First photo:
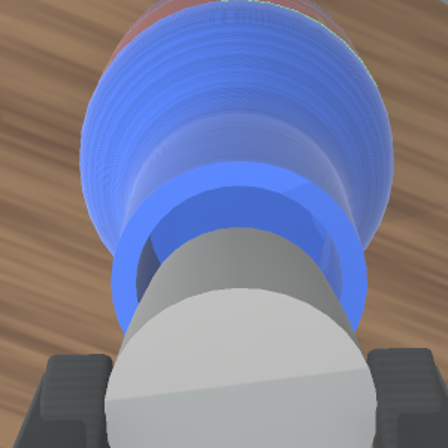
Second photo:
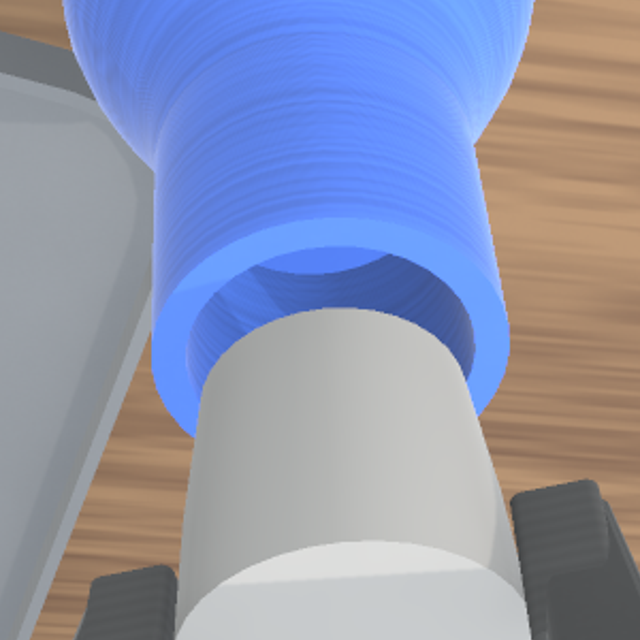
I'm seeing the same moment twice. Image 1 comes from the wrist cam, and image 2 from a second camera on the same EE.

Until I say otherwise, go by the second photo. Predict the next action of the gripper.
Shift the held part 1.5 mm away from the viewer. Then slide it straight in.
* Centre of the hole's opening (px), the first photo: (239, 285)
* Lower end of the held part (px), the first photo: (239, 318)
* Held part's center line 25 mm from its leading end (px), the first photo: (240, 403)
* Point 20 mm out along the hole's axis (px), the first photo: (240, 344)
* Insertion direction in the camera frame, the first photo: [-0.01, -0.35, 0.93]
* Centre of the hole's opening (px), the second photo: (331, 358)
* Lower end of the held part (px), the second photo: (334, 407)
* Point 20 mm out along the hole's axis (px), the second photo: (344, 517)
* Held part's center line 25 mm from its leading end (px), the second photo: (352, 626)
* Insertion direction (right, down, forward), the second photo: [-0.07, -0.73, 0.68]
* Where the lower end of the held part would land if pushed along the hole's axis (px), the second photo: (328, 346)
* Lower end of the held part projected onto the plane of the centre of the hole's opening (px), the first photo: (238, 296)
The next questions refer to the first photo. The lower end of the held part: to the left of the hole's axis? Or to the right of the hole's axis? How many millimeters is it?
Left, 0.1 mm
